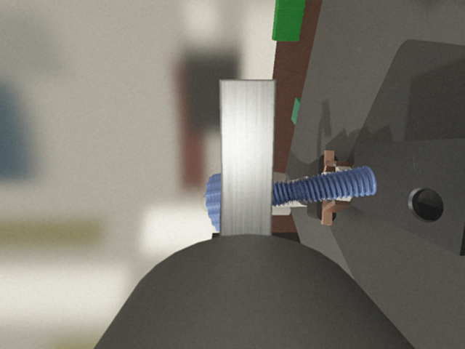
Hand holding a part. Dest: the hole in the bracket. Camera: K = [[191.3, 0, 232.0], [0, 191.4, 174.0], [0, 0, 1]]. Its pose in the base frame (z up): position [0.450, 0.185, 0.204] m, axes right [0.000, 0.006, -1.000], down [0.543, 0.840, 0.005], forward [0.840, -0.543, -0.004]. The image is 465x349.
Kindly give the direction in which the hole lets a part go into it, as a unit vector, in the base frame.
[0.00, 0.00, -1.00]
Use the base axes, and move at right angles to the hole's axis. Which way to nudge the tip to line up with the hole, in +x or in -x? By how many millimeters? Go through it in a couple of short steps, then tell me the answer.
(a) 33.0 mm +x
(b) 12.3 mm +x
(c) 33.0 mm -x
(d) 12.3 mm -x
Move down in the image ≈ 16.5 mm, along [0.46, 0.89, 0.00]
Move away from the camera ≈ 5.3 mm, along [0.89, -0.46, 0.00]
x: 16.5 × 0.46 + 5.3 × 0.89 = 12.3 mm
So: b
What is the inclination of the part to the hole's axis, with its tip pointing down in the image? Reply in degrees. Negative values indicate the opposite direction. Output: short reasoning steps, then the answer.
Tip at [370, 180]
50 mm back along its center line: [292, 191]
If it were straight, that would be at [295, 180]
The difference has a component of 10.2 px down in the image
At about 1.43 px/mm, that's 10.2 / 1.43 = 7.1 mm
Its rear end leans asin(7.1 / 50) = 8° that way, so its tip points up in the image
So: -8
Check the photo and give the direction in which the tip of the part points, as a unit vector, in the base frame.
[-0.36, 0.02, -0.93]
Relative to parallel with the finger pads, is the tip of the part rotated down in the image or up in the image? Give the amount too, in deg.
up, 13°
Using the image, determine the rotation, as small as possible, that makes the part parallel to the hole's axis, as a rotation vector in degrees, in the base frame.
[-1, -21, 0]
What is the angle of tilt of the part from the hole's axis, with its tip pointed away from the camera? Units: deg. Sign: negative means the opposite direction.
-19
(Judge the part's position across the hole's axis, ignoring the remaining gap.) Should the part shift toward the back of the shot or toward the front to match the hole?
Toward the back
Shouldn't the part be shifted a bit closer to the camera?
No
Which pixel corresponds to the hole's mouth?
[424, 204]
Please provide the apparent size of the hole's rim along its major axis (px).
34 px
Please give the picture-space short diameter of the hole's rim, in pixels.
29 px
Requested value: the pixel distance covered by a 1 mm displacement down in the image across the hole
1.5
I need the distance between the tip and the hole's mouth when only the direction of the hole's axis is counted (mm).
39.4 mm
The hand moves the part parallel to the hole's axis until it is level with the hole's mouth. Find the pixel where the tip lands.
[429, 179]
